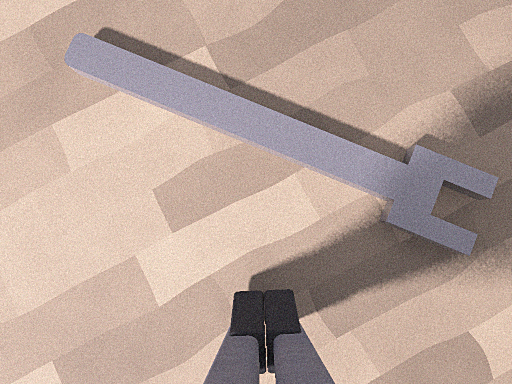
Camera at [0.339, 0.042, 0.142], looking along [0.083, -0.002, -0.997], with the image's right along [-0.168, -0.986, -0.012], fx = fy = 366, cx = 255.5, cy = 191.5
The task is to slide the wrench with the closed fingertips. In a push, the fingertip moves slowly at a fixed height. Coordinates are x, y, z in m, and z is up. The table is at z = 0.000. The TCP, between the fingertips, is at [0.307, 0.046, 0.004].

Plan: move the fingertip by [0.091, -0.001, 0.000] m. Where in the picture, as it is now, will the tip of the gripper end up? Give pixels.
[226, 71]

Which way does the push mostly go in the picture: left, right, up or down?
up

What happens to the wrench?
It slides, and turns clockwise by about 20° (seen from above).
